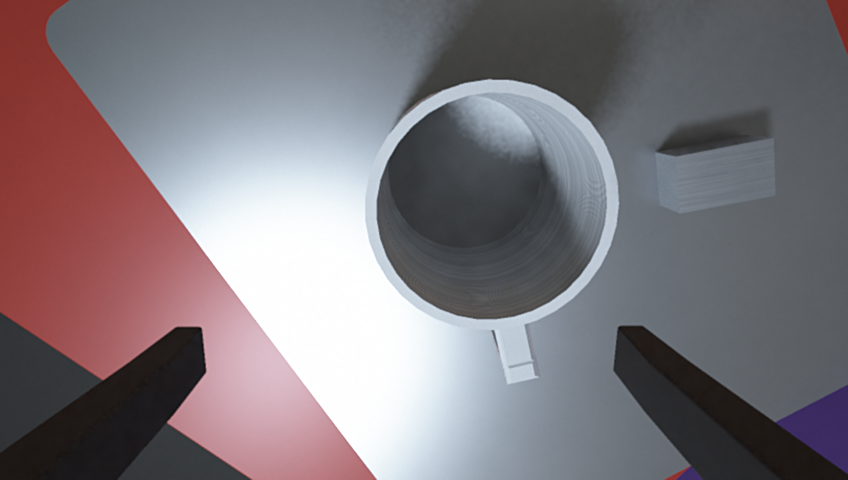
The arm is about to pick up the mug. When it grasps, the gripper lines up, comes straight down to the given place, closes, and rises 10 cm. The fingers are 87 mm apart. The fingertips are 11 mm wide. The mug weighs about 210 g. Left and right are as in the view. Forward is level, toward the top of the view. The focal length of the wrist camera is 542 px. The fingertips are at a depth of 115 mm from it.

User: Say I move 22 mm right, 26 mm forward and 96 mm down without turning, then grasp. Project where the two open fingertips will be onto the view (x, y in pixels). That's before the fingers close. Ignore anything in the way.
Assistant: (353, 169) and (586, 170)

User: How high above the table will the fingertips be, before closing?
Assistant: 47 mm

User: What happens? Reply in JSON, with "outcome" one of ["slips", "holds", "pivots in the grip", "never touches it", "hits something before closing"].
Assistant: {"outcome": "holds"}

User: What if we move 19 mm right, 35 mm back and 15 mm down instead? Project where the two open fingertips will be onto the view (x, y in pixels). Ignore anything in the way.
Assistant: (315, 447) and (655, 445)

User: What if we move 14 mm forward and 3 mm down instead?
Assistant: (203, 282) and (615, 282)

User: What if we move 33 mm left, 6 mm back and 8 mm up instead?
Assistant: (21, 398) and (464, 395)

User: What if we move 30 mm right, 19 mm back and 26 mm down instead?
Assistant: (362, 371) and (685, 369)

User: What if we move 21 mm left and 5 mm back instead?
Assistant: (106, 372) and (515, 370)

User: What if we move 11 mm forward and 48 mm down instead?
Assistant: (260, 242) and (558, 243)

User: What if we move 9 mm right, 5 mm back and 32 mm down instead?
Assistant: (285, 314) and (604, 313)

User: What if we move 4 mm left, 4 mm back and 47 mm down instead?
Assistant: (250, 292) and (543, 292)
